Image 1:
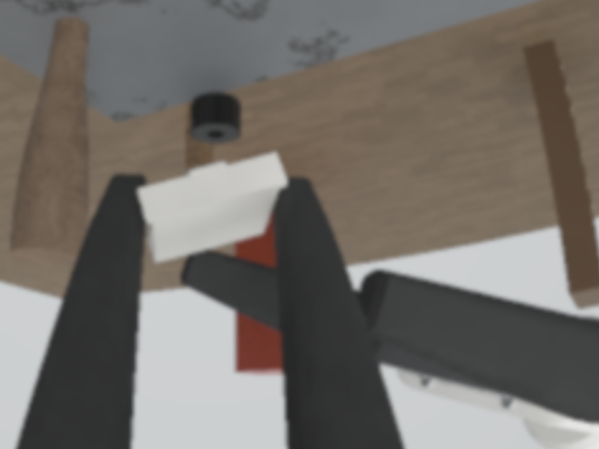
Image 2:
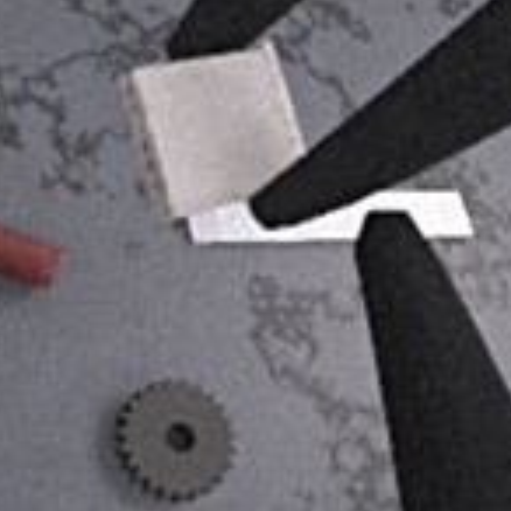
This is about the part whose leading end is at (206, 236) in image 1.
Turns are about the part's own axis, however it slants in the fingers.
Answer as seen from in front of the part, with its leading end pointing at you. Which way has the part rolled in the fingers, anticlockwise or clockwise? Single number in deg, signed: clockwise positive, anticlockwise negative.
18
